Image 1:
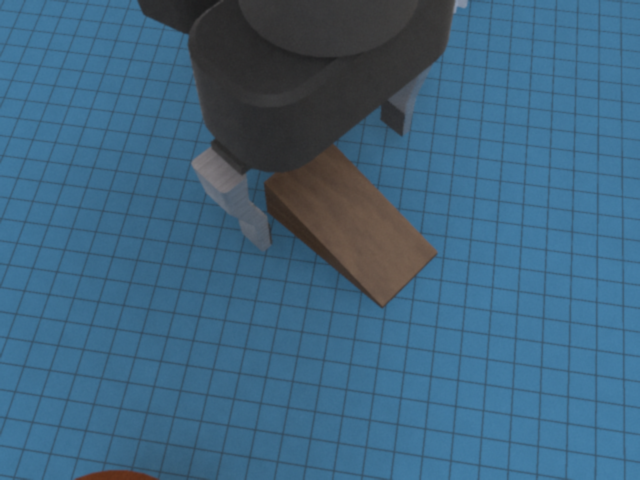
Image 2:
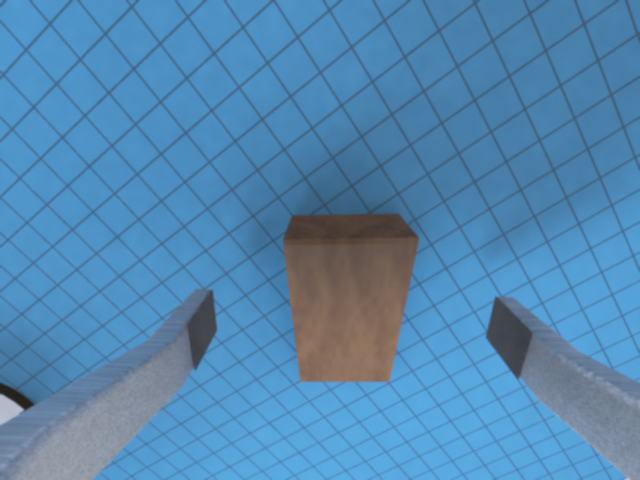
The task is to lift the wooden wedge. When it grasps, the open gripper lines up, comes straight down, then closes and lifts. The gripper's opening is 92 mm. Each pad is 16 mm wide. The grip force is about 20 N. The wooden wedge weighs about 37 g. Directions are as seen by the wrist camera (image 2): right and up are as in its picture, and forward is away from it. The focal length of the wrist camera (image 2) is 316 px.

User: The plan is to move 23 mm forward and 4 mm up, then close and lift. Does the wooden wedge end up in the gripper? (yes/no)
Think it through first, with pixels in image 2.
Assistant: Open fingertips: (235, 288) and (460, 294)
Their height above the table: 11 mm
Way in: clear.
The fingers overlap it by 12 mm from their tips.
Width at the pads: 43 mm
Once gripped, the pads press on it head-on.
Weight: about 37 g
Center of mass: (346, 292), 1 mm horizontally from the middle of where it's gripped
The pads can hold that.
Answer: yes

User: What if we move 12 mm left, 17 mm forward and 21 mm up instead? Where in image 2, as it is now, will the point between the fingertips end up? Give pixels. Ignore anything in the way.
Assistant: (317, 249)

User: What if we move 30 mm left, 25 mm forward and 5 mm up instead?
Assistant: (273, 286)

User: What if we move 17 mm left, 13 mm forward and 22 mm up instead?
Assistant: (303, 247)

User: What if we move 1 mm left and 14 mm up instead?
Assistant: (348, 272)
